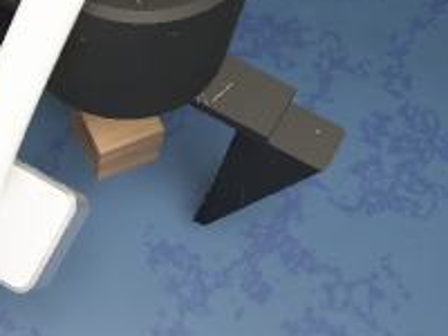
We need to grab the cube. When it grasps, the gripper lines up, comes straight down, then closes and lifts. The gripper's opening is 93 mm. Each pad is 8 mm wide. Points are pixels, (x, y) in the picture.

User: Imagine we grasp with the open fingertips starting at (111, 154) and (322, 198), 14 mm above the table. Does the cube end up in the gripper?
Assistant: No
